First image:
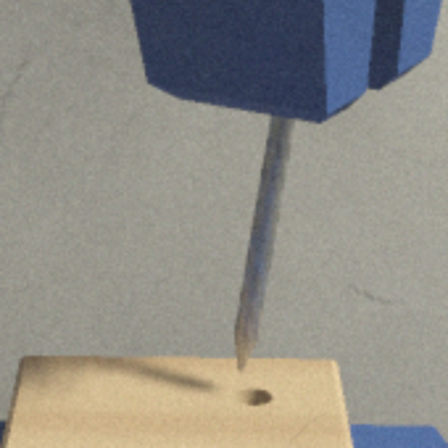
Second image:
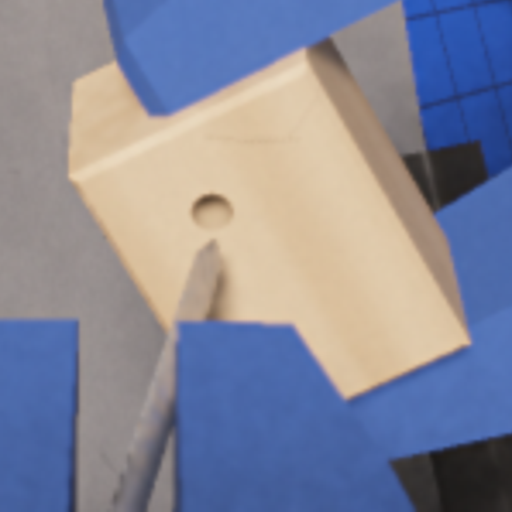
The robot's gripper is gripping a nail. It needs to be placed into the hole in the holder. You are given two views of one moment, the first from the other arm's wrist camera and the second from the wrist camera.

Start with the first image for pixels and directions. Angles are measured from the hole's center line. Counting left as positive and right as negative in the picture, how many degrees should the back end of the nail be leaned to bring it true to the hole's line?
8°
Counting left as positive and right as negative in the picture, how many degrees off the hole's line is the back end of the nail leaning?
-8°
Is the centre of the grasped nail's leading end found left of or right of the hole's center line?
Left
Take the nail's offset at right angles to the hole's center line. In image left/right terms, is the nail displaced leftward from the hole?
Yes
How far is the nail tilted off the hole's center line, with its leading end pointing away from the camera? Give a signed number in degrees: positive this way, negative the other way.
-7
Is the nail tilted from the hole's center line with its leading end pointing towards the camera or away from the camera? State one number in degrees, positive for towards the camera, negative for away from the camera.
7
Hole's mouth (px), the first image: [253, 396]
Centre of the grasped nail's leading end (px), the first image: [240, 372]
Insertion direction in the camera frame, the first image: [-0.02, 0.98, 0.18]
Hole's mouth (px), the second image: [212, 212]
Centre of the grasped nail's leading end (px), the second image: [214, 240]
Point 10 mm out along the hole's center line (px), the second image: [215, 279]
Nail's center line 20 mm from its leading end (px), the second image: [173, 367]
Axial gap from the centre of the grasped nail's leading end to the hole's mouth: 2.1 mm
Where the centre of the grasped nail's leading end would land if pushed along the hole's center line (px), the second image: [214, 226]
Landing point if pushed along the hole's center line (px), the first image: [239, 394]
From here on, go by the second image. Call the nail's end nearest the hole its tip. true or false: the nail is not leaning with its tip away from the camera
false
